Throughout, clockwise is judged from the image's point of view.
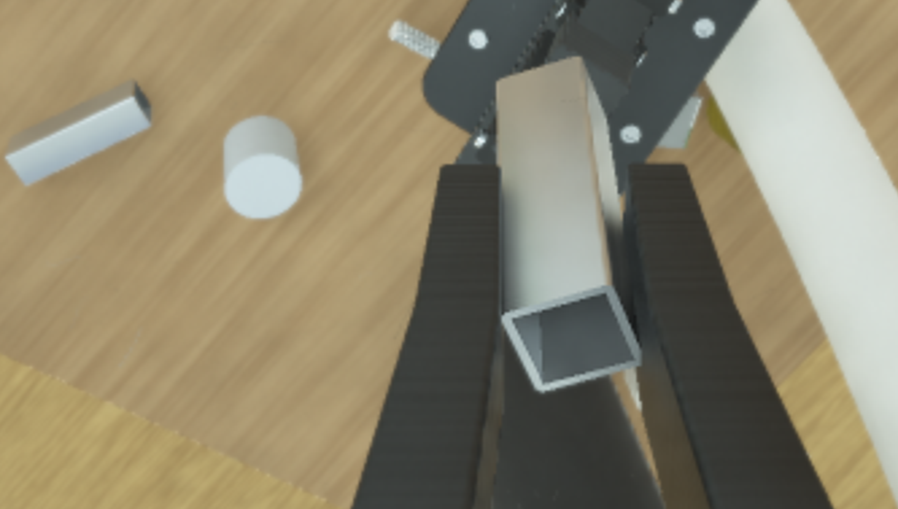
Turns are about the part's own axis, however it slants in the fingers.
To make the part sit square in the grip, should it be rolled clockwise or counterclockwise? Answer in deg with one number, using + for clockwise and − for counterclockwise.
20
